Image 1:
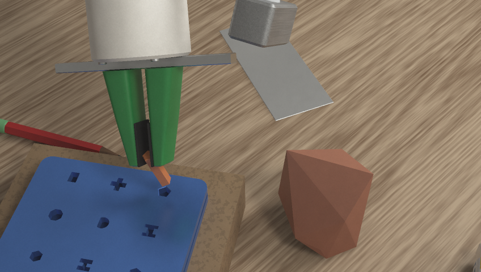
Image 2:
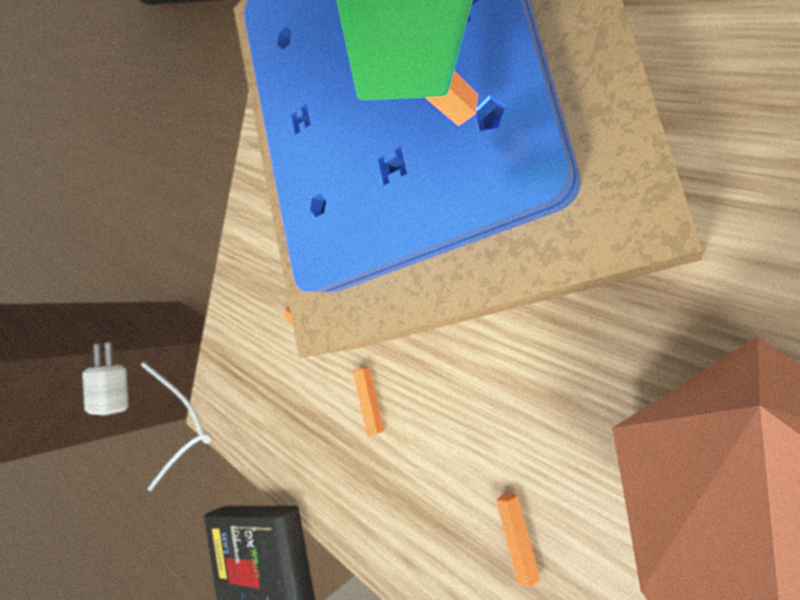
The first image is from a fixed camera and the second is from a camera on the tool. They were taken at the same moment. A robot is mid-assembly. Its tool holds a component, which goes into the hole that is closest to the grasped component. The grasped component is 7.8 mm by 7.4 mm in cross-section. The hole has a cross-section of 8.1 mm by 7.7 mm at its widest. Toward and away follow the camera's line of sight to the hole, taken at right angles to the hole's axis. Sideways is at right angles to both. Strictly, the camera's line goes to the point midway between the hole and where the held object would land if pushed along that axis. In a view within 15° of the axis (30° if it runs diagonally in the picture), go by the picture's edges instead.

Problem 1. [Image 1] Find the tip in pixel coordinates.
[165, 181]
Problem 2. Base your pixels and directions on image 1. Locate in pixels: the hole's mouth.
[164, 191]
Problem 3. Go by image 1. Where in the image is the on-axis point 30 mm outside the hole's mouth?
[159, 161]
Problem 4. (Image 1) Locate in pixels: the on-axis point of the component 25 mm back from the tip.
[150, 158]
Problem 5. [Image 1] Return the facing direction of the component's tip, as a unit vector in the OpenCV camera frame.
[0.29, 0.61, 0.74]
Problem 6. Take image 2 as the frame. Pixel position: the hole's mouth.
[488, 114]
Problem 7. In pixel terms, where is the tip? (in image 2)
[465, 109]
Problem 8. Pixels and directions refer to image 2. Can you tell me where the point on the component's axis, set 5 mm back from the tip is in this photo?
[452, 97]
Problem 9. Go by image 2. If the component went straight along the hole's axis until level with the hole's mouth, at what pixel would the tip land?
[487, 126]
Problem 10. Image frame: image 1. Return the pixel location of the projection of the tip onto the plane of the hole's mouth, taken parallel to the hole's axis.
[167, 193]
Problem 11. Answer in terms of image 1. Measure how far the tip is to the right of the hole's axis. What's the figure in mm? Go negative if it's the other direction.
+1.9
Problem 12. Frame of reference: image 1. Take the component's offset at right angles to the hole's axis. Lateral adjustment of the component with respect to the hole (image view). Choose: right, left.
Left
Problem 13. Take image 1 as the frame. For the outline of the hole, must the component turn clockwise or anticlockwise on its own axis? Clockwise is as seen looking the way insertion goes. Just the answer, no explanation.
clockwise
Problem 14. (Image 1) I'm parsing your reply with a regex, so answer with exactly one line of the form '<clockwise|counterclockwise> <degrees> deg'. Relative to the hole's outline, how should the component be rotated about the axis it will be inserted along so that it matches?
clockwise 22 deg
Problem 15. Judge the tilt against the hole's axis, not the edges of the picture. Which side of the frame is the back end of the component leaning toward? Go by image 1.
Left
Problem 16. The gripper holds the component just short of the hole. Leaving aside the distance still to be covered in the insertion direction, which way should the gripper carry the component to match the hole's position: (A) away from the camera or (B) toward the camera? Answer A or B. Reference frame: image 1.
A
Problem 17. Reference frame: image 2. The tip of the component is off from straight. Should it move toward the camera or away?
away
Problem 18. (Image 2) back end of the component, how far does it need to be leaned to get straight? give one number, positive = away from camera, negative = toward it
-16°
